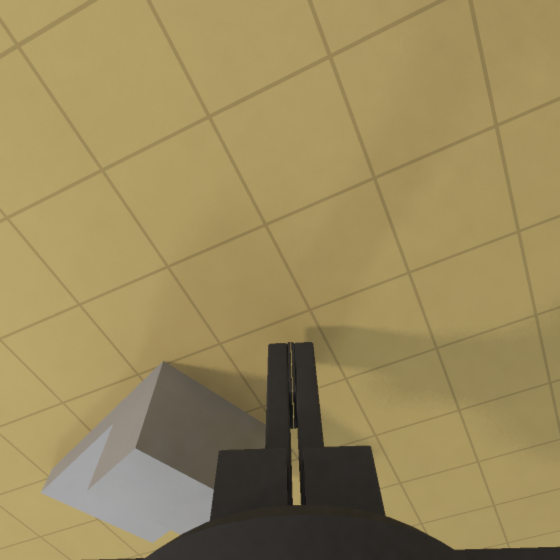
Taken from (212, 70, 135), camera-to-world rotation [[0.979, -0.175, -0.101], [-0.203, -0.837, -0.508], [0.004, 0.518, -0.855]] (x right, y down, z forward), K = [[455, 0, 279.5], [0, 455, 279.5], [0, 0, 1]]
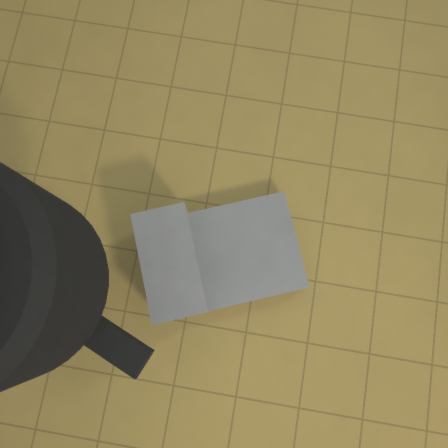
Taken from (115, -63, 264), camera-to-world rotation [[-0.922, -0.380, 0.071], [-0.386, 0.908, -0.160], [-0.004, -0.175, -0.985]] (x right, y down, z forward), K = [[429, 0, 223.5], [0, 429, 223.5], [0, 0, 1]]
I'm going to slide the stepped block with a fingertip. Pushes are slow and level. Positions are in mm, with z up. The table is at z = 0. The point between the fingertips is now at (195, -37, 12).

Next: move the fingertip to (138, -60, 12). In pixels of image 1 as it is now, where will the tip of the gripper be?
(161, 427)

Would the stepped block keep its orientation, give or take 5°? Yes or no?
No
